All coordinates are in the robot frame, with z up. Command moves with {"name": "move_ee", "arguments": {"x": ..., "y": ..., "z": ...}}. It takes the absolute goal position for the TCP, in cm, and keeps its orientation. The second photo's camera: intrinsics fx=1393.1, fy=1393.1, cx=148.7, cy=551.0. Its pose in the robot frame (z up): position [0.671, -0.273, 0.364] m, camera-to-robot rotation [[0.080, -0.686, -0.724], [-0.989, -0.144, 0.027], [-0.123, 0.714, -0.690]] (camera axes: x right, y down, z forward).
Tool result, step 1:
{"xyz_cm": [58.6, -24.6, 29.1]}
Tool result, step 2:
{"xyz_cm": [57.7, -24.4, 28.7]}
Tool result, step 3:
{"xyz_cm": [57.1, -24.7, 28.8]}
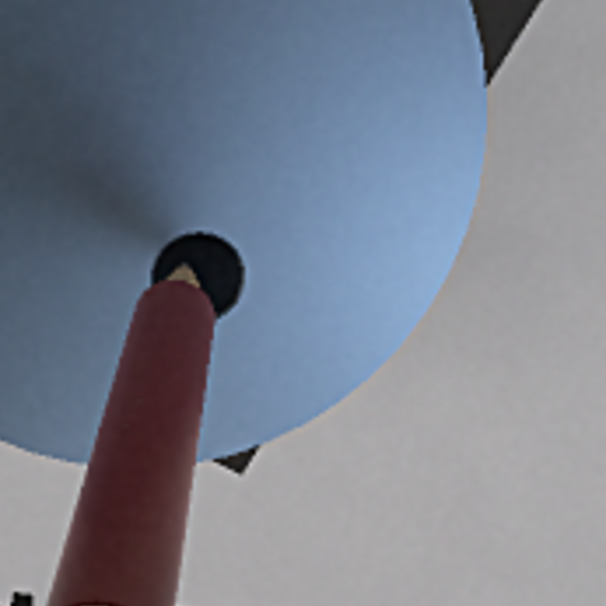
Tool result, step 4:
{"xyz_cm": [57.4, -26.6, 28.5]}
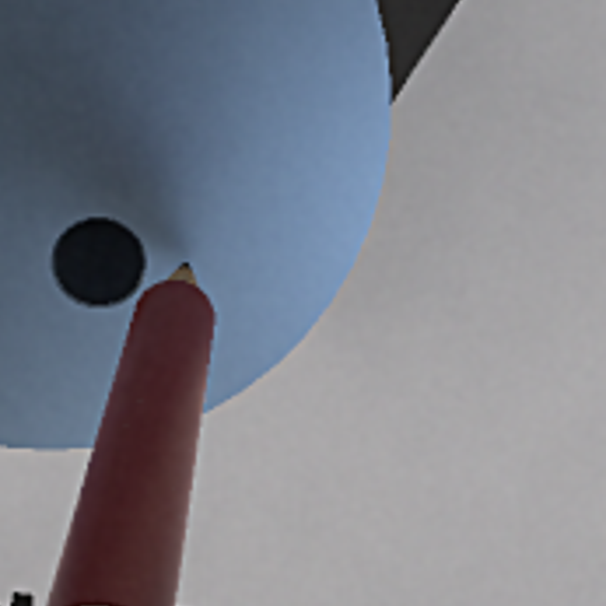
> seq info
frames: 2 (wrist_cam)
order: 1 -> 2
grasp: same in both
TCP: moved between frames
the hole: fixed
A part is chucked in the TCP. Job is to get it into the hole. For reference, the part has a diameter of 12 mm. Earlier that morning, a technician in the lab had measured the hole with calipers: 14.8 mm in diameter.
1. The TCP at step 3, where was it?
[57.1, -24.7, 28.8]
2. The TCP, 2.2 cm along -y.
{"name": "move_ee", "arguments": {"x": 57.4, "y": -28.8, "z": 28.5}}
